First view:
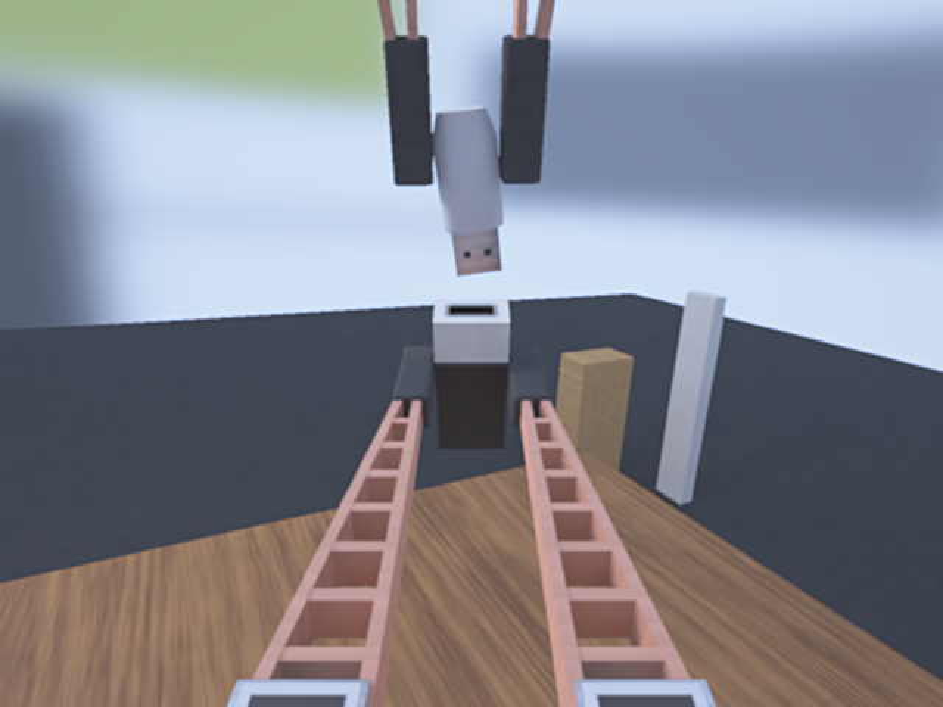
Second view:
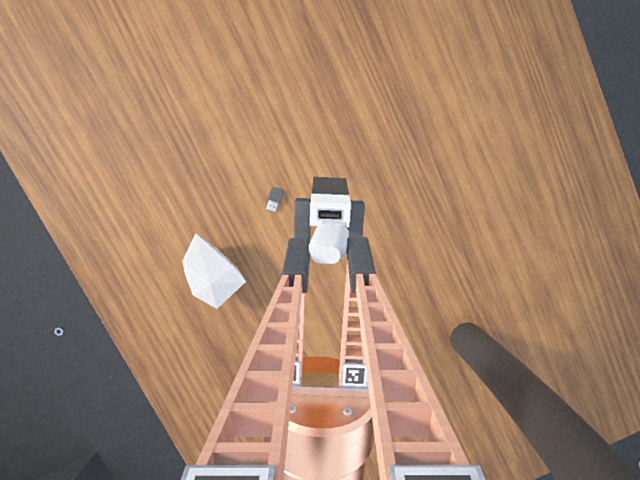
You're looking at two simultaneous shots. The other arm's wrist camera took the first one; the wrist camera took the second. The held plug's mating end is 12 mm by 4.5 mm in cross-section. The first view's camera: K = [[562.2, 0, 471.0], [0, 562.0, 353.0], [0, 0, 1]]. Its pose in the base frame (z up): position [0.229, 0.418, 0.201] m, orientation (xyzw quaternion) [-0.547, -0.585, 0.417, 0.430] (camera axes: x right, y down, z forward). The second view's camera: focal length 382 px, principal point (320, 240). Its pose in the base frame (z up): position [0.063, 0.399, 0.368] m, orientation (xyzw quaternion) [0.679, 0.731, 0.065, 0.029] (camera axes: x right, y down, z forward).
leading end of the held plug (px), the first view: (479, 271)
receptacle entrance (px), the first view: (471, 310)
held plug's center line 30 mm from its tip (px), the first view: (465, 153)
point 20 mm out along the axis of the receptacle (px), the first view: (471, 243)
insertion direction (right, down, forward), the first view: [0.00, 0.82, 0.57]
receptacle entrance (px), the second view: (330, 214)
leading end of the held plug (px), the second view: (334, 225)
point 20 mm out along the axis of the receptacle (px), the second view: (330, 230)
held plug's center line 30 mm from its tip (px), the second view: (328, 246)
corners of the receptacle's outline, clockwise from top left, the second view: (318, 209), (342, 210), (341, 219), (317, 218)
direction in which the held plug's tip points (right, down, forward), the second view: [0.12, -0.33, 0.93]
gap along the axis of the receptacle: 12.4 mm
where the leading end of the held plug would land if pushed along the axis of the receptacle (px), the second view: (333, 216)
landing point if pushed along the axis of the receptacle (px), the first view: (478, 311)
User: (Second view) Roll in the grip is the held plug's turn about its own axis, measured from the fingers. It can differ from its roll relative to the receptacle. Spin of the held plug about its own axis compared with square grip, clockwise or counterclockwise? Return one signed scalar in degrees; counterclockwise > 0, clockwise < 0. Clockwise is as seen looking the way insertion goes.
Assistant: 0
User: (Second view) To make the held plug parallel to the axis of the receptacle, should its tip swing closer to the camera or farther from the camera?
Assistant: closer
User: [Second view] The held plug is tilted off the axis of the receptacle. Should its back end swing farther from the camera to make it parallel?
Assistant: yes
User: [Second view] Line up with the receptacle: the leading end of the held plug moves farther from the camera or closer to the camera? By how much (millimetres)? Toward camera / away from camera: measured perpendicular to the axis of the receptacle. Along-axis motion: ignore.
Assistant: closer, 0.9 mm
